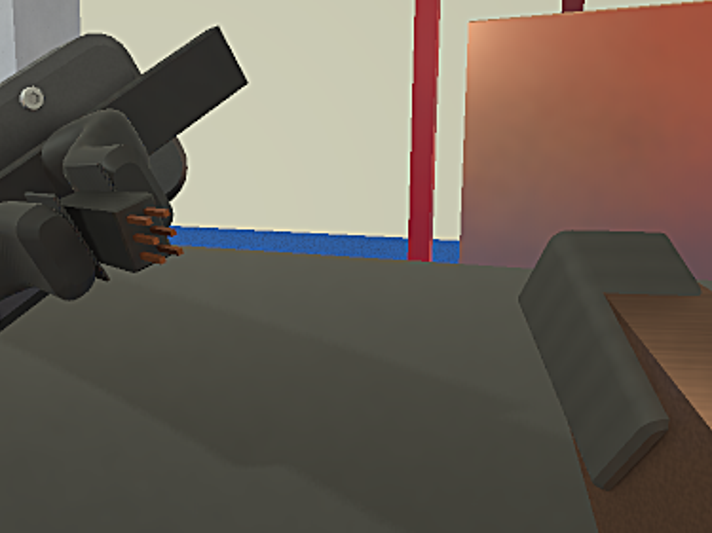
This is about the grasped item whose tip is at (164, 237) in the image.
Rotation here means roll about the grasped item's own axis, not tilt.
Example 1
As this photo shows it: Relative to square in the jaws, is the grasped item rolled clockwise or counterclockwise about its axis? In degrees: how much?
12.1° clockwise
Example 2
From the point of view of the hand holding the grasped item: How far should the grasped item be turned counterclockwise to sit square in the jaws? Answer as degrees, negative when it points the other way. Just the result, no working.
-12.1
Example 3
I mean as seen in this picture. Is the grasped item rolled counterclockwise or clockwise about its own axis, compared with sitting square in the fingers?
Clockwise
